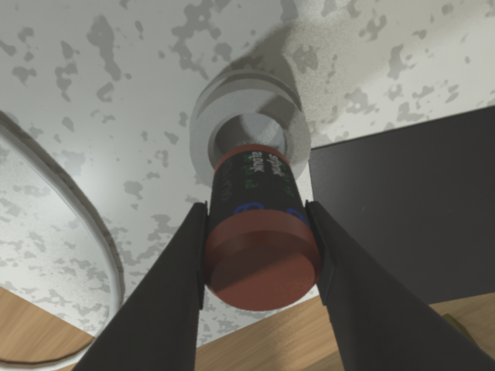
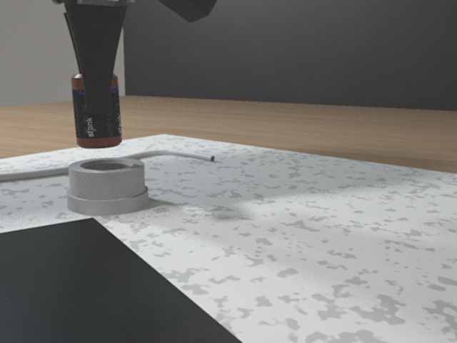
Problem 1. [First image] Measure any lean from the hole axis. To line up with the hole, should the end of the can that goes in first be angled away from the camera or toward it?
away
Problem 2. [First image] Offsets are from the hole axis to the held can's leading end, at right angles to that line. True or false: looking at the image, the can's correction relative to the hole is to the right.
True
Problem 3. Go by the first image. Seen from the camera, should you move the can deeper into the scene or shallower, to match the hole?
Shallower
